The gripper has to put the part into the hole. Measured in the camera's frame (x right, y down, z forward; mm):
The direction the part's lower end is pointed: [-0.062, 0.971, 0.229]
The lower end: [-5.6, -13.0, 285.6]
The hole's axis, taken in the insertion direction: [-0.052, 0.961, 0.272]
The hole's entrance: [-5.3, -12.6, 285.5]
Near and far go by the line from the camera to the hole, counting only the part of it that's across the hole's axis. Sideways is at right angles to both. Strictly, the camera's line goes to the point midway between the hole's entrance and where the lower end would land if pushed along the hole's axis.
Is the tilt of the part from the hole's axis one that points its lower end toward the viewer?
yes
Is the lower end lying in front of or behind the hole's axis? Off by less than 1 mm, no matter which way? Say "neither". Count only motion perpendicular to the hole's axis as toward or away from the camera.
neither
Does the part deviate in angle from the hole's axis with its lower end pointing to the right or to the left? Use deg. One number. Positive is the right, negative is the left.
-1
